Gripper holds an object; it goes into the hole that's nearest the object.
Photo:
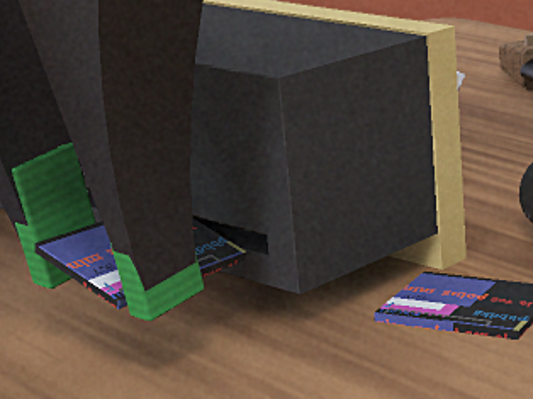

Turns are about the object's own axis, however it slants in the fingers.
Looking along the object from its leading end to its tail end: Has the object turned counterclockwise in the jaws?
yes
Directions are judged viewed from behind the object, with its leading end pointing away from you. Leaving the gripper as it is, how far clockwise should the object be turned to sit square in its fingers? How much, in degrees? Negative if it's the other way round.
-16
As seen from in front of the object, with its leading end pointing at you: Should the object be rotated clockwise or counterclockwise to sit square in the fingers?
clockwise
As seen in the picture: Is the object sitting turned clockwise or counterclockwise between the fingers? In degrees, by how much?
16° clockwise
